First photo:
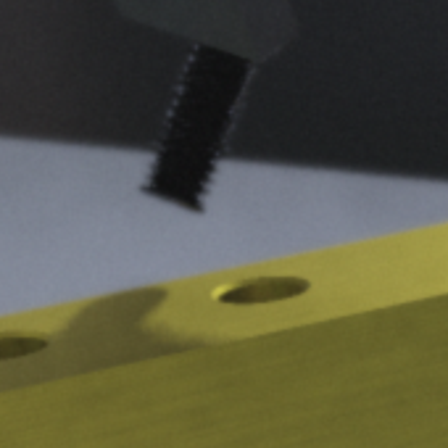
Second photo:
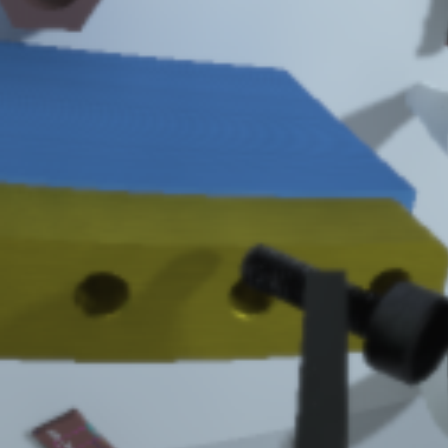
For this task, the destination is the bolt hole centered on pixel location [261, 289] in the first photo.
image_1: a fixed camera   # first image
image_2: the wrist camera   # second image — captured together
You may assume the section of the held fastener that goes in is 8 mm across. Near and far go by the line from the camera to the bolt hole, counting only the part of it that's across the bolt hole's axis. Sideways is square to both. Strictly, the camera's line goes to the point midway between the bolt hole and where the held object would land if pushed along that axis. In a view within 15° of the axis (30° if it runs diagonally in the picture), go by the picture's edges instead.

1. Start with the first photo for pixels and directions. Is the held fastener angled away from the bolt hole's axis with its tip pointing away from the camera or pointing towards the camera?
towards
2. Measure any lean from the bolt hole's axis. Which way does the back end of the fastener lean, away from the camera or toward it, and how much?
Away from the camera, 16.0 degrees.
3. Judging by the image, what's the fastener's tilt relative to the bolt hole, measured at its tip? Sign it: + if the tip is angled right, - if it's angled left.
-26.1°
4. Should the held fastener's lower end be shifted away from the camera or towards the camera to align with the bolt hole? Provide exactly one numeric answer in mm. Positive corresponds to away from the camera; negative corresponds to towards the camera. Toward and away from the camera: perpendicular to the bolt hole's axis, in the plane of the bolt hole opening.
-9.8
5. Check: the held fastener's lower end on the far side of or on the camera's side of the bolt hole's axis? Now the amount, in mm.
9.8 mm to the far side
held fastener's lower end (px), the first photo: [171, 203]
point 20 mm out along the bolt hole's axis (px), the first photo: [241, 102]
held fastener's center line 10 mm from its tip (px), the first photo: [202, 116]
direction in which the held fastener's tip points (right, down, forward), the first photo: [-0.34, 0.94, -0.05]
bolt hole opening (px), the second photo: [254, 296]
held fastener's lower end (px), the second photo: [254, 263]
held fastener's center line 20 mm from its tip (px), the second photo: [348, 306]
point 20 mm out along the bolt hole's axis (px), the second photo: [290, 357]
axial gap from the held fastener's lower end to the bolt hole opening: 8.1 mm
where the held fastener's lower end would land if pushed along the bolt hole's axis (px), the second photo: [240, 241]
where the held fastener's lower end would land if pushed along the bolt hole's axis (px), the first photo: [179, 275]
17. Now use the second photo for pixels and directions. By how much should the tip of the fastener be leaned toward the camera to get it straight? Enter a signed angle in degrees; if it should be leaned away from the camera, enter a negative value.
-14.0°
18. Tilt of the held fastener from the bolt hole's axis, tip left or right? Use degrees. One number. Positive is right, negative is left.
-27.2
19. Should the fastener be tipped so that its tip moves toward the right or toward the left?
Its tip should move toward the right.
